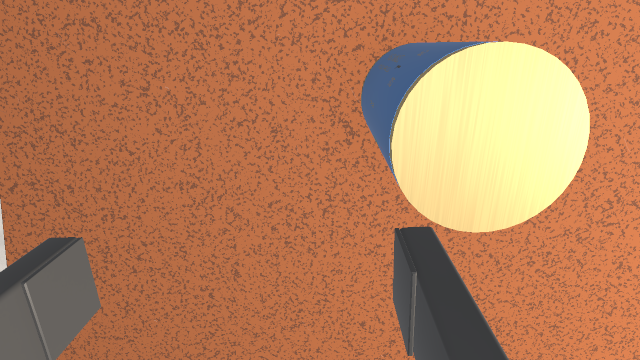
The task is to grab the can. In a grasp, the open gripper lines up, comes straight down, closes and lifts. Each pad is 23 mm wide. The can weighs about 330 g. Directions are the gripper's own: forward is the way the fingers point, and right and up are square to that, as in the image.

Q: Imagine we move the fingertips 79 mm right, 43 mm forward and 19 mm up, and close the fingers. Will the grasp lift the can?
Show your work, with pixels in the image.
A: Open fingertips: [361, 157] and [597, 149]
Their height above the table: 115 mm
Way in: clear.
The fingers overlap it by 7 mm from their tips.
Width at the pads: 65 mm
Once gripped, the pads press on it head-on.
Weight: about 330 g
Center of mass: [439, 114], 5 mm horizontally from the middle of where it's gripped
The pads can hold that.
Answer: Yes

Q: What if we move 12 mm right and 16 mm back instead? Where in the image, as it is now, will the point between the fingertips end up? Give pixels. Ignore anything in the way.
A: [279, 303]

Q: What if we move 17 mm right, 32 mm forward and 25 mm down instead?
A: [312, 278]

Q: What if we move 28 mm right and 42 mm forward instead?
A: [338, 206]

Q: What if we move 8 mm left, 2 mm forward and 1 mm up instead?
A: [214, 261]

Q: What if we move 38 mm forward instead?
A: [262, 212]

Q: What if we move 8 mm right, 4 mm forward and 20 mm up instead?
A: [267, 196]
